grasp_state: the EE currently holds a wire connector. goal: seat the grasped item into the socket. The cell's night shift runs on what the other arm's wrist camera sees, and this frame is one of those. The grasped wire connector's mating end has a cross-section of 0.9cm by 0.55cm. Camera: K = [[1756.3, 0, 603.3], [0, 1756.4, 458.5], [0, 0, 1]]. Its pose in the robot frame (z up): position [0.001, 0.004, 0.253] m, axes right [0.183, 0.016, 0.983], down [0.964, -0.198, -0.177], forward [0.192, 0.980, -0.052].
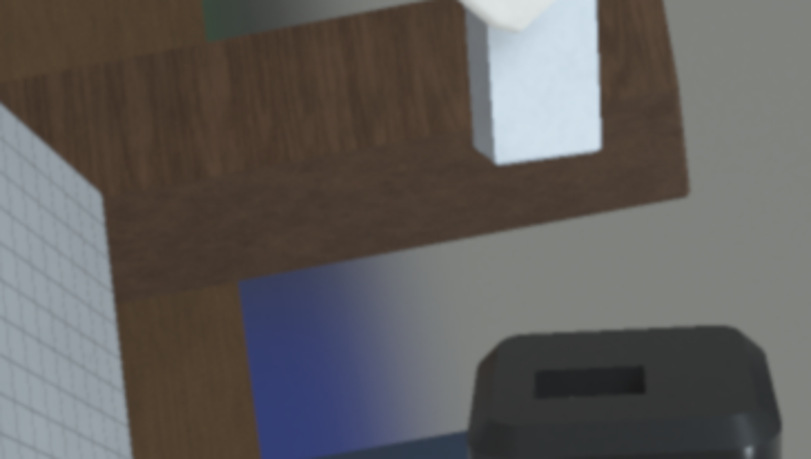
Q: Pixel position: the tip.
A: (537, 151)

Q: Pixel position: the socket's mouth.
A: (589, 382)

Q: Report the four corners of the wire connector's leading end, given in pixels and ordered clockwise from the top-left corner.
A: (474, 150), (576, 136), (601, 151), (495, 166)

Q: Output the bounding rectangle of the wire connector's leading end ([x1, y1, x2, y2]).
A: [474, 136, 601, 166]

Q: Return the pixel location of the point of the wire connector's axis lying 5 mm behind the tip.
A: (534, 90)

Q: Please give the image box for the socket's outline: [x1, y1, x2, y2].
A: [533, 365, 646, 398]

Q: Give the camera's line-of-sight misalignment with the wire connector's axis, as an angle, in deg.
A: 75

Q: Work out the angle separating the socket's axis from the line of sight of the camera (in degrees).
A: 67

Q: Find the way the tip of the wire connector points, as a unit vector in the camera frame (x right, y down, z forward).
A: [0.03, 0.91, 0.42]

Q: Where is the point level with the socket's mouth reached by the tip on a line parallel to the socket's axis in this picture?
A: (553, 396)

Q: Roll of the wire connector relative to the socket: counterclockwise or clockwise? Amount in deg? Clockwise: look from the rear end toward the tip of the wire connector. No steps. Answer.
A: 21° counterclockwise

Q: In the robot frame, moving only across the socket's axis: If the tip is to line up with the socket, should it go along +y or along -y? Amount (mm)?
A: 3 mm +y

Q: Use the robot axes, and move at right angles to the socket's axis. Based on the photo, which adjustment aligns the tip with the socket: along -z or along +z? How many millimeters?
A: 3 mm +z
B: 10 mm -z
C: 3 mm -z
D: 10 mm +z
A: A

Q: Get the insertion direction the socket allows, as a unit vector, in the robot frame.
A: [0.96, 0.25, -0.14]

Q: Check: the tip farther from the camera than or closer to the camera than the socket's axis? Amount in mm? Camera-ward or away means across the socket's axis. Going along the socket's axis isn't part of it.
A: 3 mm closer

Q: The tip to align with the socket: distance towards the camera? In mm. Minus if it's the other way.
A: -3

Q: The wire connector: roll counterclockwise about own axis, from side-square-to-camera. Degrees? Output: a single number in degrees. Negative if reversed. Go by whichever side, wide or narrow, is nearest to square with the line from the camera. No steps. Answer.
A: 19
